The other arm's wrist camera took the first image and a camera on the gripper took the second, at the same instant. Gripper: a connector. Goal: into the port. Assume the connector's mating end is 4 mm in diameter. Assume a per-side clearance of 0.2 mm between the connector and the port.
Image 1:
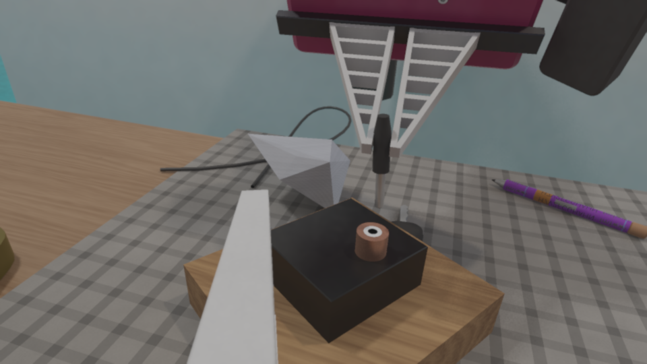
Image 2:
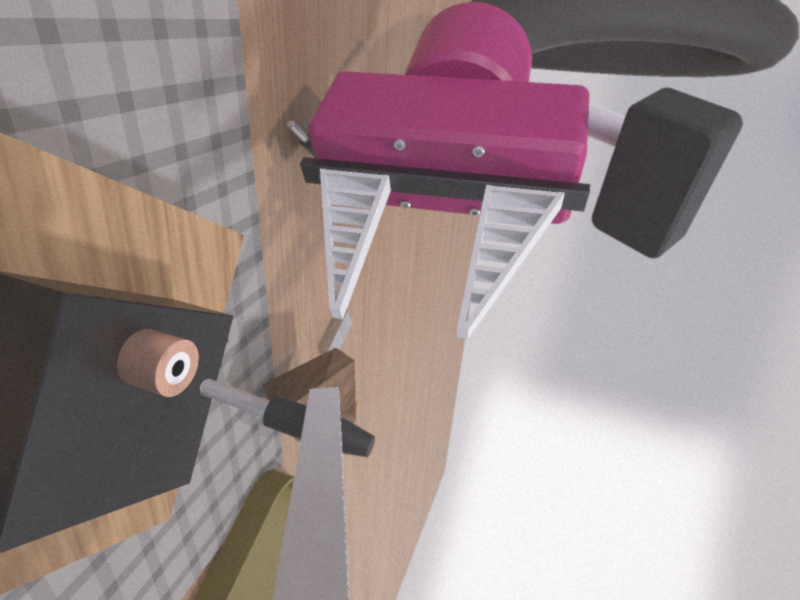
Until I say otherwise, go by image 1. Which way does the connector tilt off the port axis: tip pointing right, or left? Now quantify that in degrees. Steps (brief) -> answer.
Tip at [379, 206]
30 mm back along its center line: [382, 144]
If it were straight, that would be at [386, 144]
The difference has a component of 4.4 px left
At about 2.48 px/mm, that's 4.4 / 2.48 = 1.8 mm
Its back end leans asin(1.8 / 30) = 3° that way, so its tip points right
Answer: right, 3 deg

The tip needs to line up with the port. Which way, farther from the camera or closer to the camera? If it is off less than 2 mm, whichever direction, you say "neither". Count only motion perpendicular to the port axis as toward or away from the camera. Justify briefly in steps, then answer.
Image 1: tip at [379, 206], port at [372, 231]
Image 2: tip at [203, 386], port at [178, 368]
Let g be the gap along the axis, d the offset away from image 1's camera, and s the offset to the right in image 1
s ≈ 1.6 mm
In image 1 it looks 11.1 mm out along the axis: 0.82 g + 0.57 d = 11.1
In image 2 it looks 6.7 mm out along the axis: 0.8 g - 0.35 d - 0.49 s = 6.7
Solving: g = 11.0 mm, d = 3.7 mm
Answer: closer
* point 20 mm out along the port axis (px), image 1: [377, 192]
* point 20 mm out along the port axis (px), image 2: [247, 390]
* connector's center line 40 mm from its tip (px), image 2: [361, 443]
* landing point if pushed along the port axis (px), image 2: [165, 373]
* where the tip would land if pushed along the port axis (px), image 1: [376, 227]
